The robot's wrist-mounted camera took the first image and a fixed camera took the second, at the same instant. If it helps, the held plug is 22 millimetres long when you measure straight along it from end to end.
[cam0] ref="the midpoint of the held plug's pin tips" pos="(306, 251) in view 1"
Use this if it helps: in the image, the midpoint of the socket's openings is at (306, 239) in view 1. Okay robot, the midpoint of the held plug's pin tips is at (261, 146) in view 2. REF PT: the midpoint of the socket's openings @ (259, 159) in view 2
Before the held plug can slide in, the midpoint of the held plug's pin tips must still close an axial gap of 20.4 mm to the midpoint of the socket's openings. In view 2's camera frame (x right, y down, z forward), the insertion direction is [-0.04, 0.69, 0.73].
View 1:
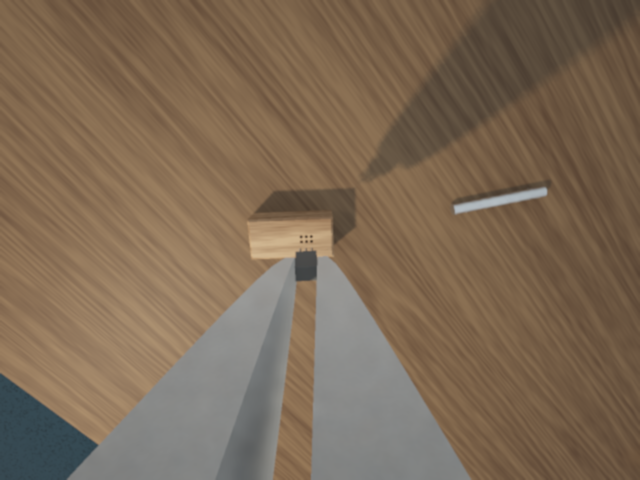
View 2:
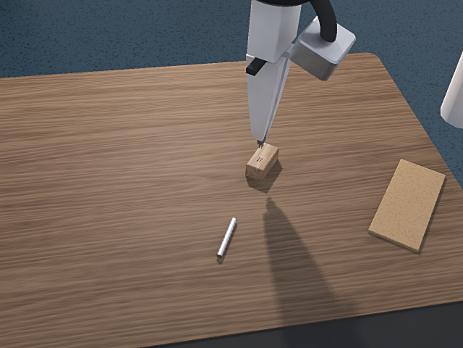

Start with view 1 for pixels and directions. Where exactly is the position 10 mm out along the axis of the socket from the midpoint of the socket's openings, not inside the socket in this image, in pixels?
(305, 245)
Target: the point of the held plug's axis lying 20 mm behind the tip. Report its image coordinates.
(306, 271)
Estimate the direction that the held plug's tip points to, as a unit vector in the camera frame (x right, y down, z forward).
[-0.05, -0.34, 0.94]
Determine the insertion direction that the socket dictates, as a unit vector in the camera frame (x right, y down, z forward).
[-0.01, -0.29, 0.96]
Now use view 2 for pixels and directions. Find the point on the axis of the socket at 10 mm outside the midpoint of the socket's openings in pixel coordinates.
(260, 153)
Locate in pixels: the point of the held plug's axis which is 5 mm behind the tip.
(261, 143)
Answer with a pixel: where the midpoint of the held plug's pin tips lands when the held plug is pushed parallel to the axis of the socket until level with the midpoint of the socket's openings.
(259, 160)
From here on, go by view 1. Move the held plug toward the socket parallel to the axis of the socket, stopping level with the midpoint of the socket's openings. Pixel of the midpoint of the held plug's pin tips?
(307, 238)
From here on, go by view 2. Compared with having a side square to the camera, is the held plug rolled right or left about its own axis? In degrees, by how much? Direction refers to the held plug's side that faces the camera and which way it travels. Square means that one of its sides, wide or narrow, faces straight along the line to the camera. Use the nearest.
Hard to tell from this view: probably between 69° left and 8° left. A closer look or another angle would help.
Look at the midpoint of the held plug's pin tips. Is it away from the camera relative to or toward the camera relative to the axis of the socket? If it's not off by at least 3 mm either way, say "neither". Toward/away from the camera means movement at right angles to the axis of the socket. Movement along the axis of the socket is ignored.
neither
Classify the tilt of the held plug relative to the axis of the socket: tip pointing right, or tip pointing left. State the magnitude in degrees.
right, 4°
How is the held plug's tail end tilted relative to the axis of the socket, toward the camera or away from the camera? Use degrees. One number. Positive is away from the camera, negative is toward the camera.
-1
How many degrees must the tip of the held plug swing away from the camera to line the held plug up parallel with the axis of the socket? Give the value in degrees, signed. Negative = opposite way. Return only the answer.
-1
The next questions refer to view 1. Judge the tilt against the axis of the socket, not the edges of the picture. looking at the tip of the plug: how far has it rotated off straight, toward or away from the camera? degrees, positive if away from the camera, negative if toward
-3°
